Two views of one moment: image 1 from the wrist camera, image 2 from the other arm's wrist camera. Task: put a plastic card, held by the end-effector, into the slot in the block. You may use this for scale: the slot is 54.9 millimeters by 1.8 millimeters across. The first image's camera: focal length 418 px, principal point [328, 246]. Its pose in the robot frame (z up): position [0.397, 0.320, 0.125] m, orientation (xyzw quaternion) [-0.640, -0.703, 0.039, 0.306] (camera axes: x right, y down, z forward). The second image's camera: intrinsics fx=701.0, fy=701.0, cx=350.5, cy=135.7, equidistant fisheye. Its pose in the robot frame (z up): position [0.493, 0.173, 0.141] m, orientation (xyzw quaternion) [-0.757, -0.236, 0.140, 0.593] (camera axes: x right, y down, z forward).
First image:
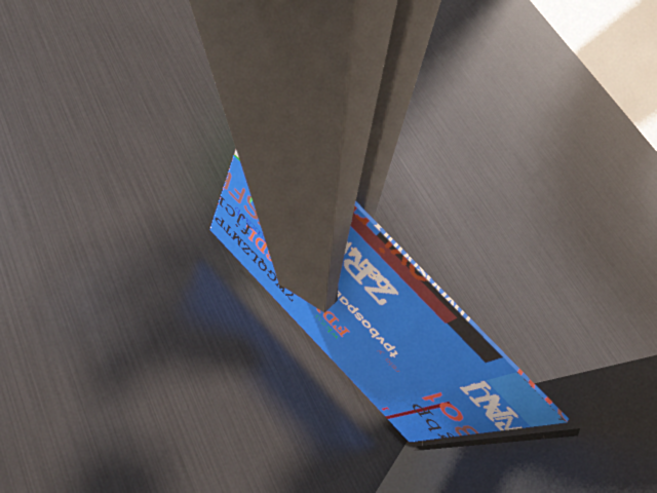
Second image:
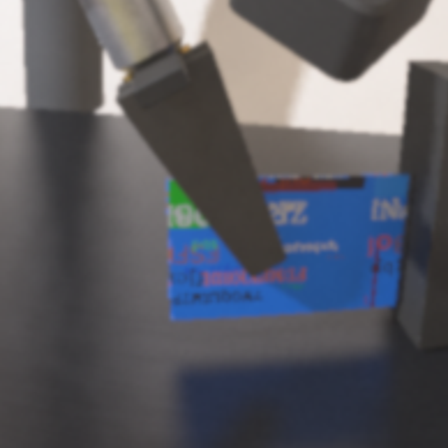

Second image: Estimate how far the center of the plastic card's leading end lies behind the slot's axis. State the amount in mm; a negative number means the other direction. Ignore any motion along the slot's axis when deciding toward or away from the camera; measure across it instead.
0

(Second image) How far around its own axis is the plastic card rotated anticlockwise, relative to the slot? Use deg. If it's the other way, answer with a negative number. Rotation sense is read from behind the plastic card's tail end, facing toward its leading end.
0.0
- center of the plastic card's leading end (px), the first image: [472, 433]
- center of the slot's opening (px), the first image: [478, 442]
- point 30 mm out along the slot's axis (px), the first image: [389, 348]
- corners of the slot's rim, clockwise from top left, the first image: [417, 446], [577, 428], [575, 436], [414, 451]
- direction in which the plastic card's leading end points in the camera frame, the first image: [0.69, 0.72, -0.07]
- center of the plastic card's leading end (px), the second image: [401, 242]
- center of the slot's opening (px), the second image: [407, 242]
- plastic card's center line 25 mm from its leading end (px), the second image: [337, 245]
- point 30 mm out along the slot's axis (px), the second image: [330, 246]
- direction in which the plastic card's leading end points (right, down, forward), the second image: [0.96, -0.01, 0.29]
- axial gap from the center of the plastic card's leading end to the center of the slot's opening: 2 mm
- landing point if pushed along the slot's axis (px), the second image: [407, 241]
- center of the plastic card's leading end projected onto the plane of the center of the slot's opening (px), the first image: [479, 440]
